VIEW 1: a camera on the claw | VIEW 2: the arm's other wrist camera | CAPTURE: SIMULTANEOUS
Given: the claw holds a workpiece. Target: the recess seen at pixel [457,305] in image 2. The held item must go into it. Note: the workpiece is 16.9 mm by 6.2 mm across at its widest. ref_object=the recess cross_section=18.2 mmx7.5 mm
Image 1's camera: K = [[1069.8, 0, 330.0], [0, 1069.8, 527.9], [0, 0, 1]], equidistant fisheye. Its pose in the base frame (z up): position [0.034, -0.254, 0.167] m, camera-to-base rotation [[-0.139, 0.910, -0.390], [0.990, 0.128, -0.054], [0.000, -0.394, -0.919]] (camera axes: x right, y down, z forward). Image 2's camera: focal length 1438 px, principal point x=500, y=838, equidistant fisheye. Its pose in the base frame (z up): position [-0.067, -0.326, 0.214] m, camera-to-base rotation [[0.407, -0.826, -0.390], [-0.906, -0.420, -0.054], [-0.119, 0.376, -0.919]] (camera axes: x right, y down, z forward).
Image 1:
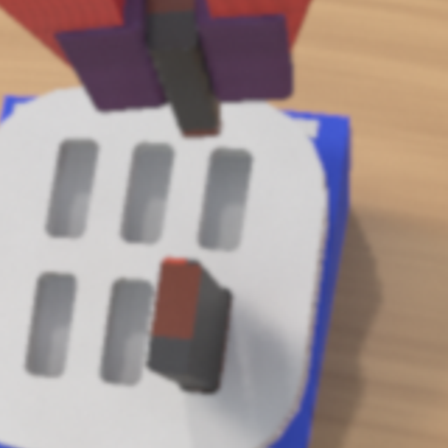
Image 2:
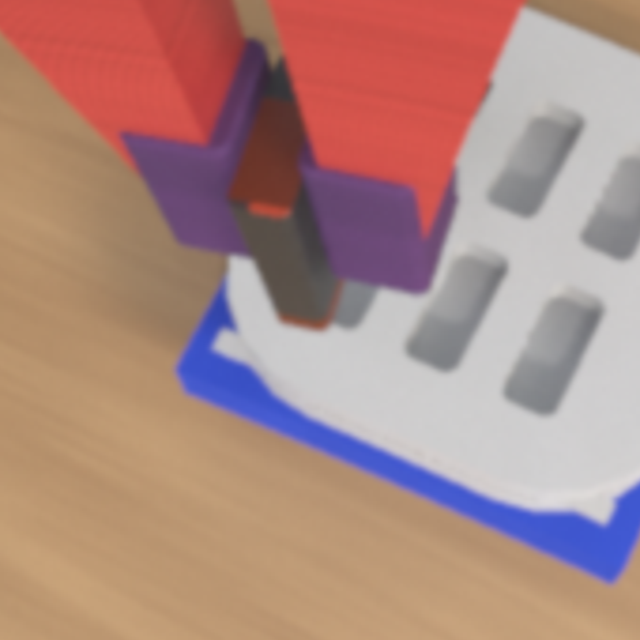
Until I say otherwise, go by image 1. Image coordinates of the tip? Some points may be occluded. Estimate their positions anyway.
x=200, y=86
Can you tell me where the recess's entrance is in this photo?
x=147, y=192
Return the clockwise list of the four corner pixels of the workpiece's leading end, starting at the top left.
x=179, y=38, x=220, y=35, x=222, y=136, x=180, y=139
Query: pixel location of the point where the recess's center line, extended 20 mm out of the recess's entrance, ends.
x=117, y=158
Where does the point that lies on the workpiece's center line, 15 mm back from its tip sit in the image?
x=187, y=43
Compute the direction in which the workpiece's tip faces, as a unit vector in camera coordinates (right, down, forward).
[0.00, 0.00, 1.00]
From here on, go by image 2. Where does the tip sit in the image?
x=323, y=259
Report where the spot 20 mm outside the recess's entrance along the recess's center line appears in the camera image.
x=464, y=240
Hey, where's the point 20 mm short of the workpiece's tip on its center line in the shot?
x=299, y=181
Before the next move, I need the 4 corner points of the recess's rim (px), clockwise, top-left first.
x=460, y=236, x=513, y=259, x=453, y=376, x=399, y=352
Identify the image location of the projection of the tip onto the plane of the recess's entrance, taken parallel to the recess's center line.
x=333, y=338
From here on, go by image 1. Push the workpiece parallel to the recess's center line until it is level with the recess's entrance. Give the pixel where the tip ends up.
x=226, y=137
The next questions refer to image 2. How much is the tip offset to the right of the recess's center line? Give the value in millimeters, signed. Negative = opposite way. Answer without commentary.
-15.7
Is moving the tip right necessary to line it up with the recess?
yes
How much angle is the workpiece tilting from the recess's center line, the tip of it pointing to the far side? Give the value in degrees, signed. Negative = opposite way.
1
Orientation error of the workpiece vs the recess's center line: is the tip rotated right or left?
right
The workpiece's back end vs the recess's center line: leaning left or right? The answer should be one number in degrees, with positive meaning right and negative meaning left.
-4
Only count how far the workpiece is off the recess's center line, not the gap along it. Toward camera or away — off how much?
4.4 mm toward the camera.
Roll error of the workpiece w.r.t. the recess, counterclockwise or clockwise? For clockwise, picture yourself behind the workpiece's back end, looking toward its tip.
counterclockwise
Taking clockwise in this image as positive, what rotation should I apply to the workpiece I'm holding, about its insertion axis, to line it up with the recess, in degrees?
+10°
